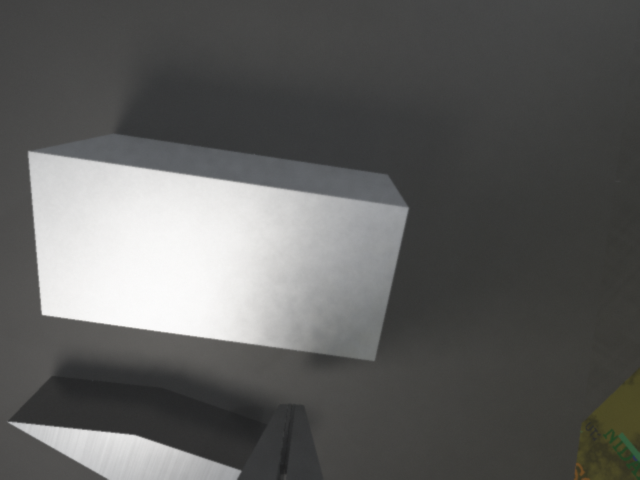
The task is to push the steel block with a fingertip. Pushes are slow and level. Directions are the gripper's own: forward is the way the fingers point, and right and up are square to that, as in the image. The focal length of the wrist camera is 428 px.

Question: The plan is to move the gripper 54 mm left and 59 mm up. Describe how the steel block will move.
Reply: It slides, and turns clockwise by about 20° (seen from above).

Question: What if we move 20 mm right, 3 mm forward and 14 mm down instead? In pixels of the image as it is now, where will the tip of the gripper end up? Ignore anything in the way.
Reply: [344, 433]

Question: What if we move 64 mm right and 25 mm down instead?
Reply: [456, 469]

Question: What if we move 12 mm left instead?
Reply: [259, 406]

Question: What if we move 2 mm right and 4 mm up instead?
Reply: [296, 399]
